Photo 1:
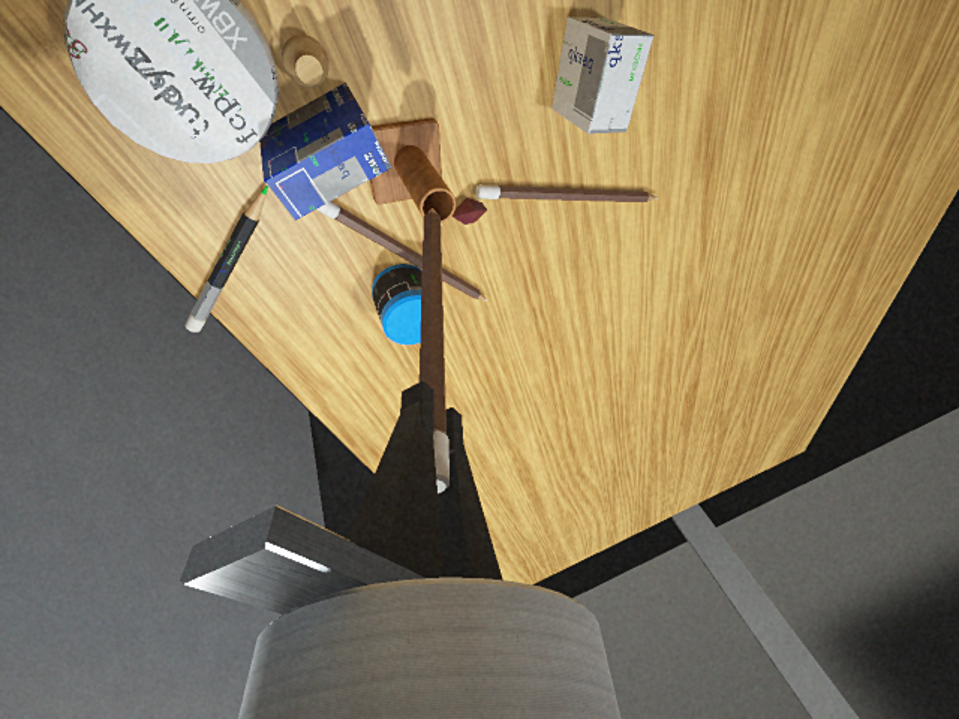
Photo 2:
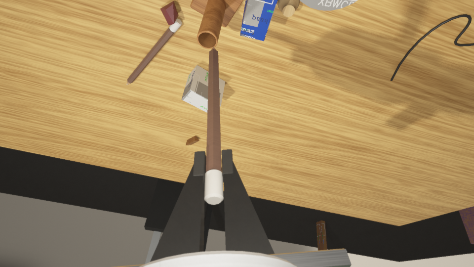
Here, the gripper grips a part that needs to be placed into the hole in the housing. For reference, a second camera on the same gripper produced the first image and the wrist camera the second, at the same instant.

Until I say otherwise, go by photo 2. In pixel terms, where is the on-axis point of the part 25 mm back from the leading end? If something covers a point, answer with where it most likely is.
(213, 61)
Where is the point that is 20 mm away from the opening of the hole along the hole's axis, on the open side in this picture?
(203, 55)
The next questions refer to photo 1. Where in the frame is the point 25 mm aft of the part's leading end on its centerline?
(432, 234)
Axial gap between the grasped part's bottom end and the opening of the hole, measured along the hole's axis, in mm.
12.0 mm
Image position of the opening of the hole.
(438, 206)
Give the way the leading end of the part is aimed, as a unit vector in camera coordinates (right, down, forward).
[-0.07, -0.69, 0.72]
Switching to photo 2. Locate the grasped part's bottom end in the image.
(213, 47)
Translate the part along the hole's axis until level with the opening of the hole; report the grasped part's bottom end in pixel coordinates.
(215, 38)
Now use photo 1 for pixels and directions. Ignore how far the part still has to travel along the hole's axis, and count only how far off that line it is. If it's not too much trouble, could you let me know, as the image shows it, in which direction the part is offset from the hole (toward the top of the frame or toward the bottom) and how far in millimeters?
Toward the top of the frame, 5.7 mm
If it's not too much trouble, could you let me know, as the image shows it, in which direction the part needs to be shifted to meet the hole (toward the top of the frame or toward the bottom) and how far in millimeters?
Toward the bottom of the frame, 5.7 mm
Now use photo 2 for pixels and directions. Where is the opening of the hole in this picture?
(207, 40)
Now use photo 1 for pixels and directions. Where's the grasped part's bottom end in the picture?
(432, 208)
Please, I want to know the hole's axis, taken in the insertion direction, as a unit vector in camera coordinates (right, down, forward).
[-0.34, -0.68, 0.65]
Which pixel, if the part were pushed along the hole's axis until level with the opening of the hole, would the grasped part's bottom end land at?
(425, 197)
